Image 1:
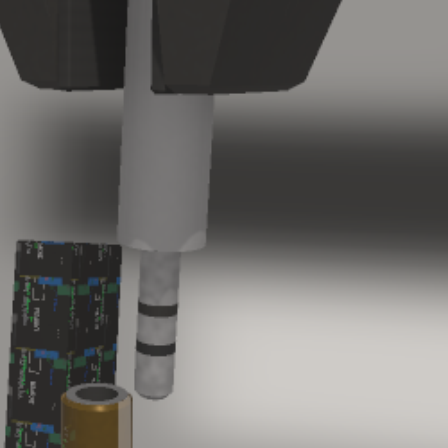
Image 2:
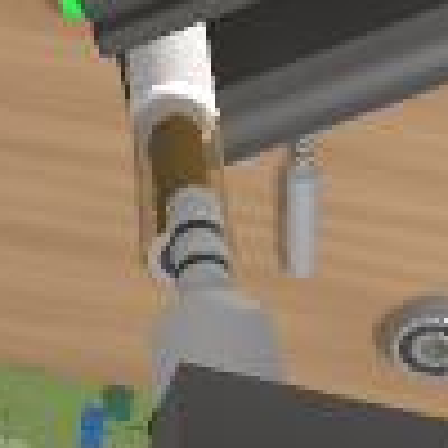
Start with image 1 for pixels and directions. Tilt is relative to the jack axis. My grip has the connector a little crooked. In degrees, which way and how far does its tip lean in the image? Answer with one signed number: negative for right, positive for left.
2°
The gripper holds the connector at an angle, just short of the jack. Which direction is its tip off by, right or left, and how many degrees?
Left, 2 degrees
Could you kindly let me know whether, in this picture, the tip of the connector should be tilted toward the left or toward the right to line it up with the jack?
The tip should be tilted toward the right.
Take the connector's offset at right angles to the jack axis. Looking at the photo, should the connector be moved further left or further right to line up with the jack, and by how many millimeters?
Further left, 5.1 mm
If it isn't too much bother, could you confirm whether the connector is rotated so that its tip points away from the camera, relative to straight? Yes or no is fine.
Yes
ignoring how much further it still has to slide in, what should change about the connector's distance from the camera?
make it farther
